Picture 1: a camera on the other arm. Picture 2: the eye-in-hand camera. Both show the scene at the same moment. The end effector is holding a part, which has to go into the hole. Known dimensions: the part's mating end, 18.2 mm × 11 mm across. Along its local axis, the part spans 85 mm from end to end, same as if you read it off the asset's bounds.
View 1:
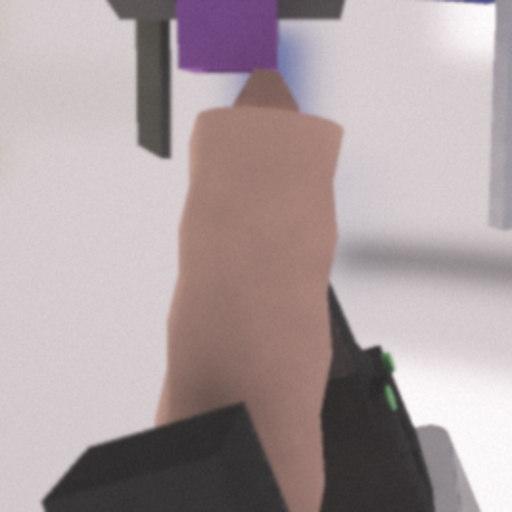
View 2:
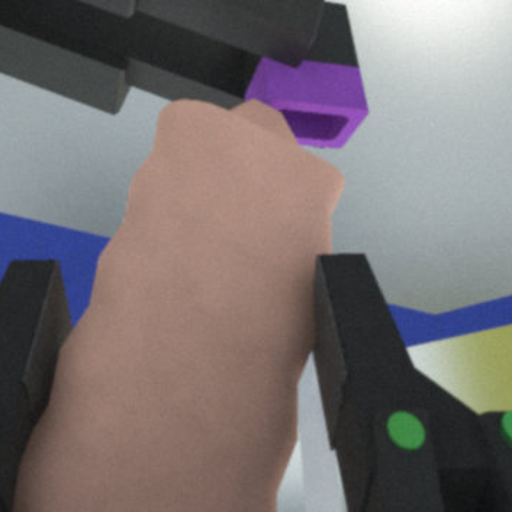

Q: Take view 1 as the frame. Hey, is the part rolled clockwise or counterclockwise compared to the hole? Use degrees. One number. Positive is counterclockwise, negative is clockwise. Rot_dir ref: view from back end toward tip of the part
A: -11

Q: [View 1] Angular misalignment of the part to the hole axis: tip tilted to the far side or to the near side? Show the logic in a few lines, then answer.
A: If it were straight, the part would be seen about 88° from end-on
It's seen about 71° from end-on
Its back end leans 88 - 71 = 17° to the near side, so its tip points to the far side
Final answer: far side

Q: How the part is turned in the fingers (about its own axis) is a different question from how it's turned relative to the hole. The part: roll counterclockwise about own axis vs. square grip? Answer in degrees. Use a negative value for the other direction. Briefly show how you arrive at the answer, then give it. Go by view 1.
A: Across its tip, its midline runs from (250, 74) to (276, 78)
Square in the fingers, that would run from (250, 76) to (276, 76)
So it's rolled about 24° clockwise
Final answer: -24

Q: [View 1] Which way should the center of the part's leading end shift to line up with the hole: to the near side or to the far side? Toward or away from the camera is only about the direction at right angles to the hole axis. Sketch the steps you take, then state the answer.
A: View 1: tip at (263, 76), hole at (232, 71)
View 2: tip at (263, 109), hole at (306, 125)
Let g be the gap along the axis, d the offset away from view 1's camera, and s the offset to the right in view 1
s ≈ 6.0 mm
In view 1 it looks 0.9 mm out along the axis: 1.0 g + 0.04 d = 0.9
In view 2 it looks -9.4 mm across the axis (right is positive): 0.89 d + 0.45 s = -9.4
Solving: g = 1.4 mm, d = -13.6 mm
Final answer: far side

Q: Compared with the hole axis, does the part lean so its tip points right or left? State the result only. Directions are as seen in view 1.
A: right

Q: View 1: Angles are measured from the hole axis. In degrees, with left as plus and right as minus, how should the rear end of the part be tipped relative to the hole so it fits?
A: -6°
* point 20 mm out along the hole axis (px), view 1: (233, 167)
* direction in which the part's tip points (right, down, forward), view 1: [0.08, -0.97, 0.23]
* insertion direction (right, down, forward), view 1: [0.00, -1.00, -0.07]
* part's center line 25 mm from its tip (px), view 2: (234, 207)
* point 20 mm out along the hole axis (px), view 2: (316, 201)
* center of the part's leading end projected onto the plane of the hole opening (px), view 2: (262, 104)
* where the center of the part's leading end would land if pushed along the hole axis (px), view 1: (263, 68)
